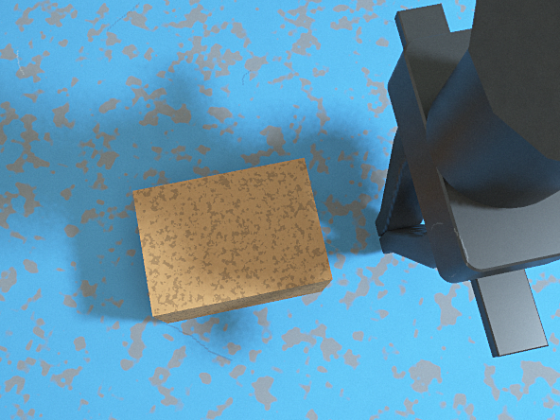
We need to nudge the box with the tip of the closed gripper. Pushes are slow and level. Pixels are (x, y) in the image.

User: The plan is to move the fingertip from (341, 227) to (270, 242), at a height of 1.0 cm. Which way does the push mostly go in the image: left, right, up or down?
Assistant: left

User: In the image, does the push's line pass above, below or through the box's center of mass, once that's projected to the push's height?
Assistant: Through it

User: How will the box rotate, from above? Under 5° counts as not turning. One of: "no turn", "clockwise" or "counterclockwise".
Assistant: no turn
